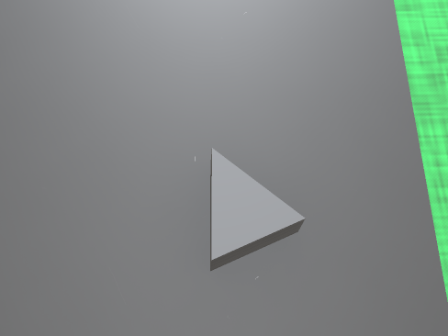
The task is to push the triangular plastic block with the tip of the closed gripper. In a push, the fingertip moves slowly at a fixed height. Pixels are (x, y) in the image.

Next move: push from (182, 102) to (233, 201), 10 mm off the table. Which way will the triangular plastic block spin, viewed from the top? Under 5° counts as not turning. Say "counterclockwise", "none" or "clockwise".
none
